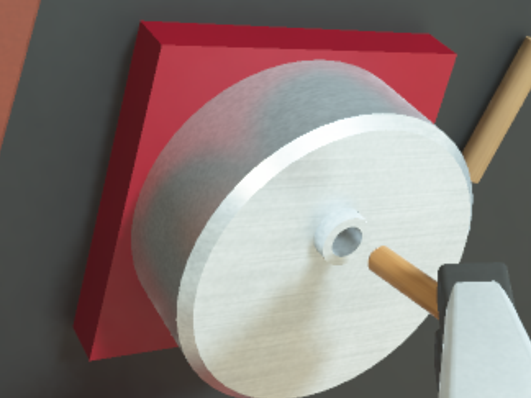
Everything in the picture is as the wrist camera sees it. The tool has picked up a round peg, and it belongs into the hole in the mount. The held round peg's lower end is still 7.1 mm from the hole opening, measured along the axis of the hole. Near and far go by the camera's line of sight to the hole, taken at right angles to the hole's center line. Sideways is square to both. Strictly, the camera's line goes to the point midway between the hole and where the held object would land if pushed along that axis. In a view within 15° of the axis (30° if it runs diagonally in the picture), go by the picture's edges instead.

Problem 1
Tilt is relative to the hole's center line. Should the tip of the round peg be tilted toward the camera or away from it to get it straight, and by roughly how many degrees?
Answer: Away from the camera, 7°
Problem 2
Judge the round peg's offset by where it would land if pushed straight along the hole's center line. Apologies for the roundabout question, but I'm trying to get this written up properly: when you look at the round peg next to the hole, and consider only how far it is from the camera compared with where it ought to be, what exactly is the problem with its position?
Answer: It's too close to the camera
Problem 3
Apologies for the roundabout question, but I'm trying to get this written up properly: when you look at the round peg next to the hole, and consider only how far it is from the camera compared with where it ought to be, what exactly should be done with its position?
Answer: Move it farther from the camera
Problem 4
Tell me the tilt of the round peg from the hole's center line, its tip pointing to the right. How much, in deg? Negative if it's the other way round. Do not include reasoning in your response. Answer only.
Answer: -10
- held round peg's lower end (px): (375, 256)
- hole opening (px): (347, 241)
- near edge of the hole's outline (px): (339, 233)
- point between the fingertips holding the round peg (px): (469, 313)
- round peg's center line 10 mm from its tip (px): (424, 291)
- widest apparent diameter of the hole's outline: 36 px
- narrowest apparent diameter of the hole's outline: 23 px
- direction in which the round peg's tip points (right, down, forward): [-0.71, -0.35, 0.61]
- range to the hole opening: 16.0 cm
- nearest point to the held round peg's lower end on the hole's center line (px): (371, 269)
